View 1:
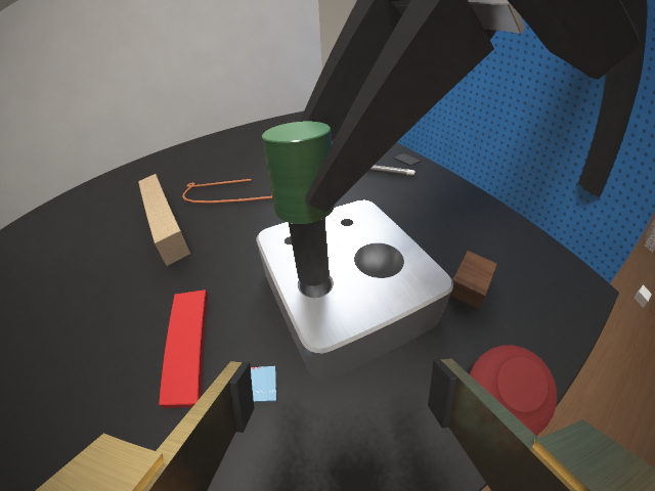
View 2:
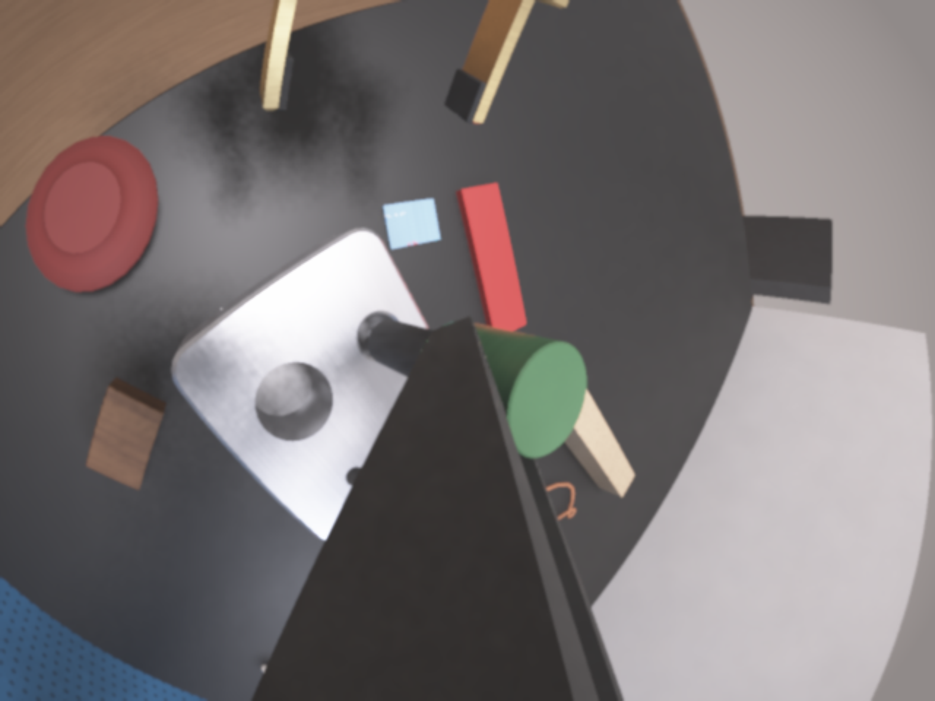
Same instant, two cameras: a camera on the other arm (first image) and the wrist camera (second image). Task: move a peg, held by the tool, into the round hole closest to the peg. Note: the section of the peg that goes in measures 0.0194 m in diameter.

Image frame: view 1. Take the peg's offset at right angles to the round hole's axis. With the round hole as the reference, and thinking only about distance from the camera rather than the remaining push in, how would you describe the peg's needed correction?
Closer to the camera
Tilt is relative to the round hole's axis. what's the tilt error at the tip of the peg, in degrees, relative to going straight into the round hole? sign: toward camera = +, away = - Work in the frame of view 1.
+2°
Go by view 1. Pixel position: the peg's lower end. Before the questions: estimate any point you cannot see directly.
(313, 276)
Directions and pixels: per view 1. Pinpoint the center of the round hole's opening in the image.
(315, 283)
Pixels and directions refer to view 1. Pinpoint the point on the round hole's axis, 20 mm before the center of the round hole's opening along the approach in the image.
(313, 260)
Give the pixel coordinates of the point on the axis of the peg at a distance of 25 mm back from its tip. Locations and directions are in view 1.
(309, 244)
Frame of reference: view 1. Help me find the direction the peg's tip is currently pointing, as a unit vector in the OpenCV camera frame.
[0.06, 0.77, 0.63]
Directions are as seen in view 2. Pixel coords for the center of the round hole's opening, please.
(380, 336)
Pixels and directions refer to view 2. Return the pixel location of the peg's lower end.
(386, 341)
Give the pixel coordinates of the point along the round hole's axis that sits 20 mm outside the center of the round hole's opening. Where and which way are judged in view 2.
(401, 342)
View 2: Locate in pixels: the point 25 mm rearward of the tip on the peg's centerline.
(416, 352)
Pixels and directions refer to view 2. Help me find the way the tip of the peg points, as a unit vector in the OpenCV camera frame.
[-0.62, -0.18, 0.77]
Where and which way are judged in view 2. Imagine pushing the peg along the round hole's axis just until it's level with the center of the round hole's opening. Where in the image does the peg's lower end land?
(382, 340)
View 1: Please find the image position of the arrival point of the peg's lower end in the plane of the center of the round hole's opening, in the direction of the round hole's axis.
(314, 281)
